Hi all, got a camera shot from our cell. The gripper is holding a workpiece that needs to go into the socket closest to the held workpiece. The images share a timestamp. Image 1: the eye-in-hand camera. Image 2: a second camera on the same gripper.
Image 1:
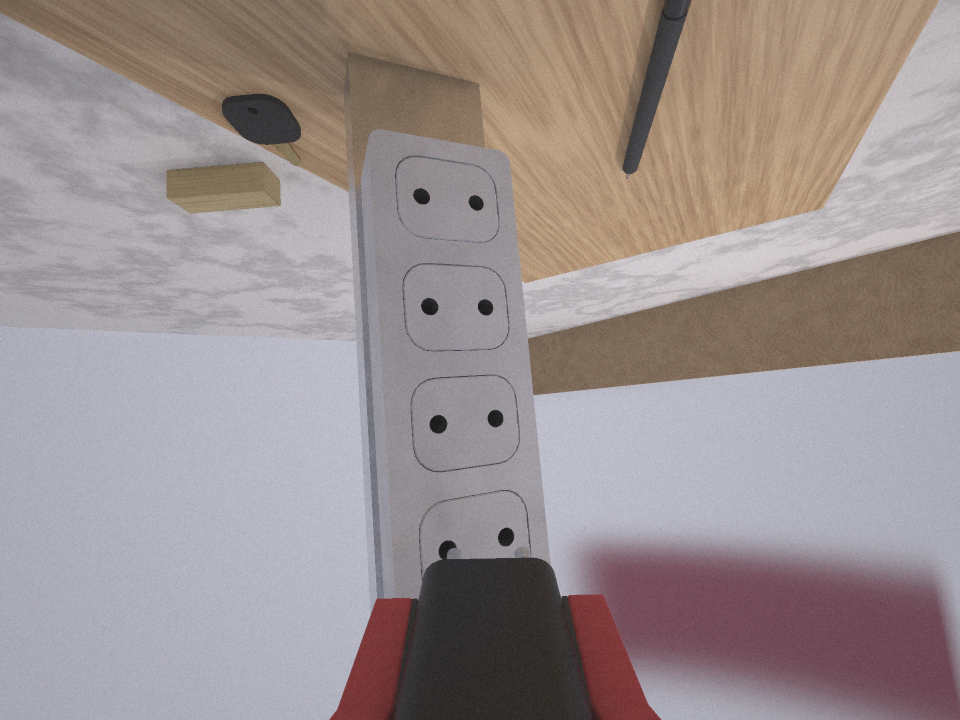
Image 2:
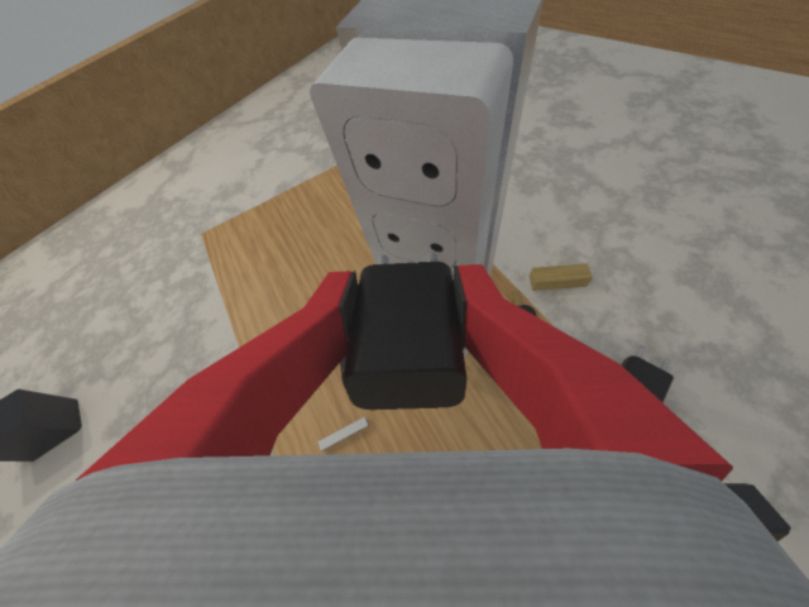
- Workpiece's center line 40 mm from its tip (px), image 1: (491, 690)
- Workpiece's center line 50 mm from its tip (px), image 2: (406, 365)
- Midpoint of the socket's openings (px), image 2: (414, 242)
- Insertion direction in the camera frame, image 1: [-0.37, 0.14, 0.92]
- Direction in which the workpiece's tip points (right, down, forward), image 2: [0.00, -0.72, 0.70]
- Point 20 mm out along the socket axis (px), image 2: (395, 282)
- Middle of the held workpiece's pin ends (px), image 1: (488, 553)
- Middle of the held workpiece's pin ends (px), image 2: (407, 257)
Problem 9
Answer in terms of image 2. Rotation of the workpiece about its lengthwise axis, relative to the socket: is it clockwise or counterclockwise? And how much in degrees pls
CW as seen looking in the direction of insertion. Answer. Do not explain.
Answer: 0°
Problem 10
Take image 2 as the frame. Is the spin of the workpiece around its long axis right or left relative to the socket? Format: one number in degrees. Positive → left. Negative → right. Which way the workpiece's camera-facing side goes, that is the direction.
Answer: 0
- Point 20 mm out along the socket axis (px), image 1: (506, 565)
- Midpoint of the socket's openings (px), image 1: (477, 543)
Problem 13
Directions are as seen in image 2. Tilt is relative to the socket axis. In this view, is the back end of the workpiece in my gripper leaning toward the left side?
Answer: No
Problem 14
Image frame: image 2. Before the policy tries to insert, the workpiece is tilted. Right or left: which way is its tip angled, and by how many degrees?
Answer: Left, 15 degrees
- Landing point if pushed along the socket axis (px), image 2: (414, 241)
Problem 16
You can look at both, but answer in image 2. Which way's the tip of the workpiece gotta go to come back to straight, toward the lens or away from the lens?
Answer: Toward
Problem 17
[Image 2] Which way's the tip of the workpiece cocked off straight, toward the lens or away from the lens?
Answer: Away
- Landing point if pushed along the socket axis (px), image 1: (478, 545)
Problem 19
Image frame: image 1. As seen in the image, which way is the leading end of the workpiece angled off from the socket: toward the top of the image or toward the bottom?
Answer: top
